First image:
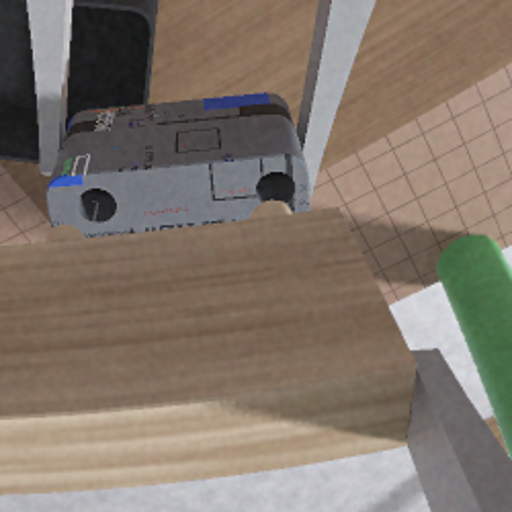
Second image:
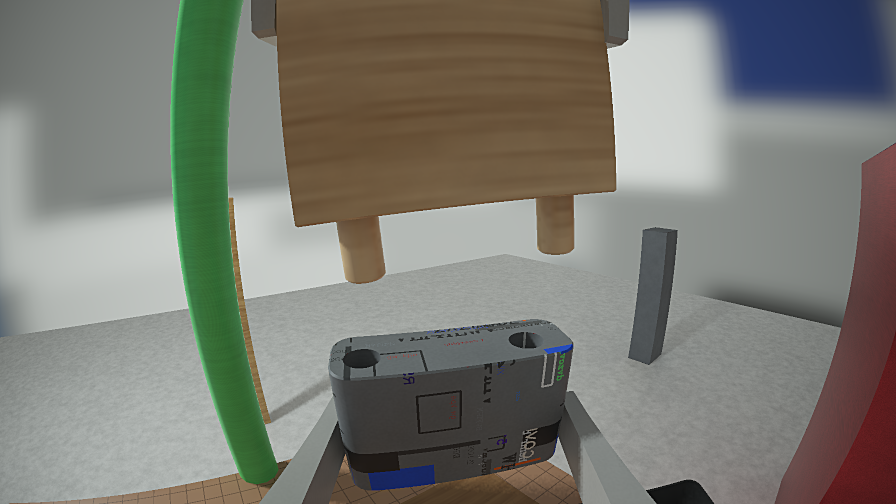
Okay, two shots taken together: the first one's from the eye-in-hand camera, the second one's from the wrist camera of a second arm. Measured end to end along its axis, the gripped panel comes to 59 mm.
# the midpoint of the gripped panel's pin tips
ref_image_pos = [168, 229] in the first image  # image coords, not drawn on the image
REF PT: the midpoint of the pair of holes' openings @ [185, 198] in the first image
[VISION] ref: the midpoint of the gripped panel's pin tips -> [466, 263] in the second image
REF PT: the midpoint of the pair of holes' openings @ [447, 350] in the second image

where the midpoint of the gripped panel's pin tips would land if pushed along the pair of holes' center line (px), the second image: [465, 362]

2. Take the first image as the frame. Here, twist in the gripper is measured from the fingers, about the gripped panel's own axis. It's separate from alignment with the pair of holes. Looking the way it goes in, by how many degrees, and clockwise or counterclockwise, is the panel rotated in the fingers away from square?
It's rotated 5° counterclockwise away from square.

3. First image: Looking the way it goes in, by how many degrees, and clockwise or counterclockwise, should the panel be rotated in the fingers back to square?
It should be rotated 5° clockwise back to square.

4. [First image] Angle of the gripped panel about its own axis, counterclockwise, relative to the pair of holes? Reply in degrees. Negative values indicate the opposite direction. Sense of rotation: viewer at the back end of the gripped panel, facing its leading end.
-1
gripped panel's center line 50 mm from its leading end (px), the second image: [445, 27]
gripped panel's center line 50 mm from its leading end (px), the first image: [186, 399]

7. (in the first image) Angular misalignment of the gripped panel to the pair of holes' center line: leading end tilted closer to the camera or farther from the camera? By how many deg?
0°
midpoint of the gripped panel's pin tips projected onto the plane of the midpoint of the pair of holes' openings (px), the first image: [170, 175]

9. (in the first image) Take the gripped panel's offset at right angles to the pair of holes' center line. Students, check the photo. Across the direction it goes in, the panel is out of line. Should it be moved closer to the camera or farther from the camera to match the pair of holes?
Farther

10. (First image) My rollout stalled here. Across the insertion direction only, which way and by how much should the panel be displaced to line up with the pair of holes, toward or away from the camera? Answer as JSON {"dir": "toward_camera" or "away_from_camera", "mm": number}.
{"dir": "away_from_camera", "mm": 6.1}

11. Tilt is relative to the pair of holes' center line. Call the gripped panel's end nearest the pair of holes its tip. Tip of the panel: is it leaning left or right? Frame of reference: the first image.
Left.
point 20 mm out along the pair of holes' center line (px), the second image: [446, 274]
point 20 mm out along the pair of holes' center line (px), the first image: [185, 243]
